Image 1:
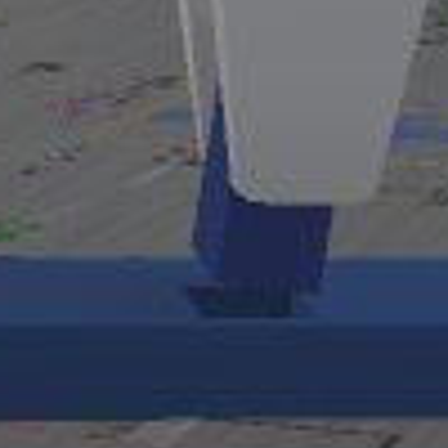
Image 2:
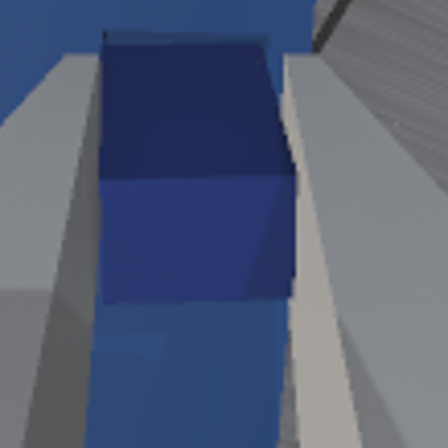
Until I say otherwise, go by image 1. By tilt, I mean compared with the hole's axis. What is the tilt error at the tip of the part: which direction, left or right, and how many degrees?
Left, 7.8°
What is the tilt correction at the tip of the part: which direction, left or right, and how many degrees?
Right, 7.8°
